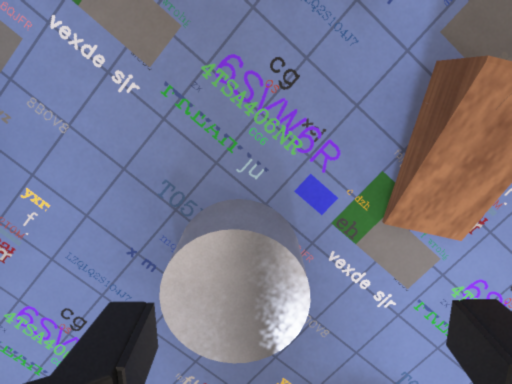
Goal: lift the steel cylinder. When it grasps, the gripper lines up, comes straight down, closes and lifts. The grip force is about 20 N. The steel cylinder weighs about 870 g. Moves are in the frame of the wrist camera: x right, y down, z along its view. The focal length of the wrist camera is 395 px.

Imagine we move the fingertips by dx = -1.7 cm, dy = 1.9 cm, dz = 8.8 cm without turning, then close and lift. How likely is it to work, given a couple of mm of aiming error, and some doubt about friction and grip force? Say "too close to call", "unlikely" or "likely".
too close to call
